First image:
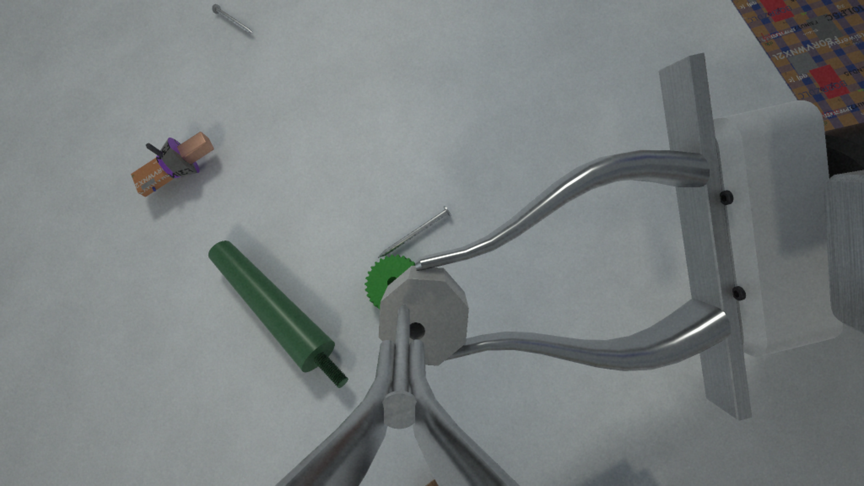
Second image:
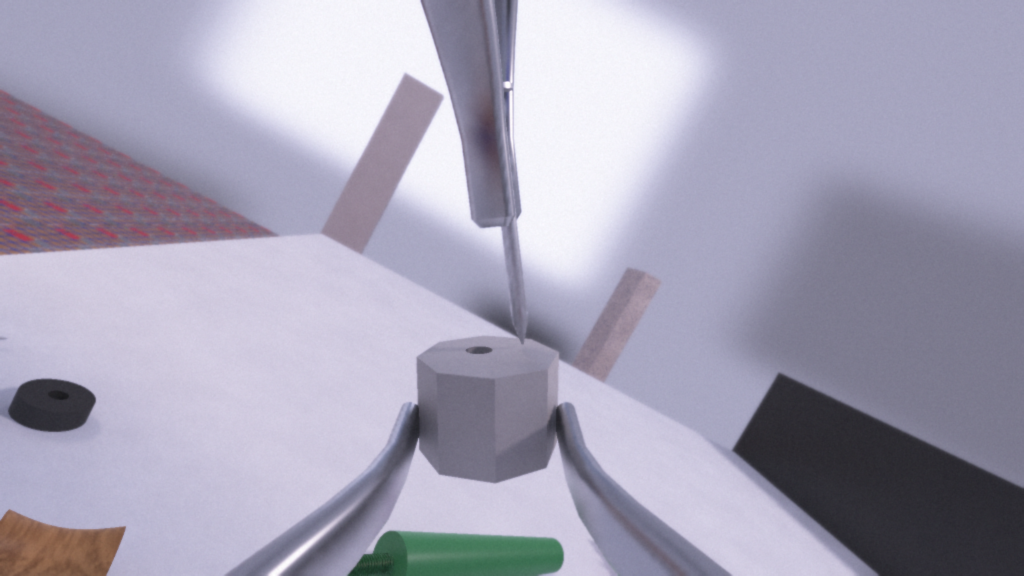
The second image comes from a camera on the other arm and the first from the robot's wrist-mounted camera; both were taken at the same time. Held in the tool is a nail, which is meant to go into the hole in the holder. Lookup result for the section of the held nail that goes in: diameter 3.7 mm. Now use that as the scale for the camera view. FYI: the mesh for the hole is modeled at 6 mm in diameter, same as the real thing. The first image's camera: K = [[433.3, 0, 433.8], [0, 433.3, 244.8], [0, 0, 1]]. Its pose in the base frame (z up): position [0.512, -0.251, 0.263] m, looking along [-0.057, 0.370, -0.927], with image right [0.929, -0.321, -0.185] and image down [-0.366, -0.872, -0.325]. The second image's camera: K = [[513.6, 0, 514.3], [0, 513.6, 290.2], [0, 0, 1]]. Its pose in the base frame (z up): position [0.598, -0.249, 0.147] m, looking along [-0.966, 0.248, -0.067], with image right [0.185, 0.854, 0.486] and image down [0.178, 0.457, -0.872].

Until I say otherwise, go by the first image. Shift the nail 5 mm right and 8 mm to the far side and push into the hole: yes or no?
No. Swing the nail's tail end 4 degrees left and 5 degrees to the near side, pivoting on its leading end. Then make that move, and push it straight in.
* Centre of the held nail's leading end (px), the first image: (404, 304)
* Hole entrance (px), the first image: (415, 331)
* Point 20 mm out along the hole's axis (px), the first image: (412, 355)
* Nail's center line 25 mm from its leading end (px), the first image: (402, 340)
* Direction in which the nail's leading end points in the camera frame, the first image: [-0.05, -0.25, 0.97]
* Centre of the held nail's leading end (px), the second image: (522, 344)
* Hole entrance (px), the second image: (479, 350)
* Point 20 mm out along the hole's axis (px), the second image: (478, 260)
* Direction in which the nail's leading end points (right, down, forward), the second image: [0.11, 0.97, 0.21]
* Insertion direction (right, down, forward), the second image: [0.00, 0.98, 0.18]
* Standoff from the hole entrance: 1 mm
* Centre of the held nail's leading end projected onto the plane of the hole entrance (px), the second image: (522, 347)
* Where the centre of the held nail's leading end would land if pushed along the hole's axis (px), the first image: (404, 303)
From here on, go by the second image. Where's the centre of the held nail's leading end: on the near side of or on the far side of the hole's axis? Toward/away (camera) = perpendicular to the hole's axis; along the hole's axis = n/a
Far side
